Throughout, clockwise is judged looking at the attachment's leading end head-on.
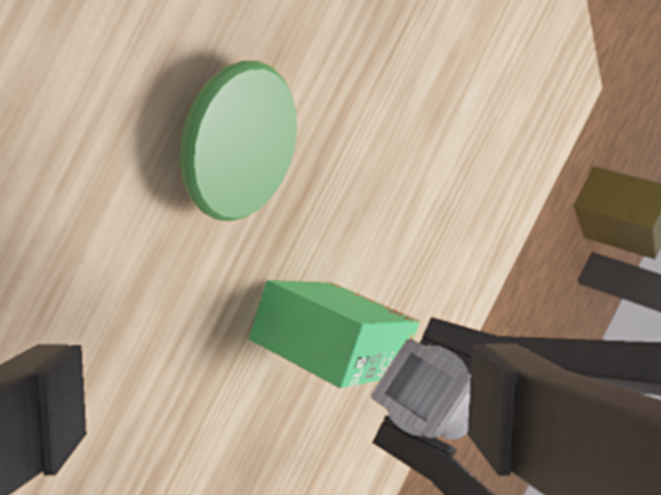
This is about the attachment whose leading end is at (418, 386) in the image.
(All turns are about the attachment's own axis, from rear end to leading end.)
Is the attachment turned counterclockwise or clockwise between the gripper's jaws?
Clockwise
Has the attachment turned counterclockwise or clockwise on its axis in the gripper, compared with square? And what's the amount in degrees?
Clockwise, 9 deg
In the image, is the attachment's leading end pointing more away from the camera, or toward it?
Toward
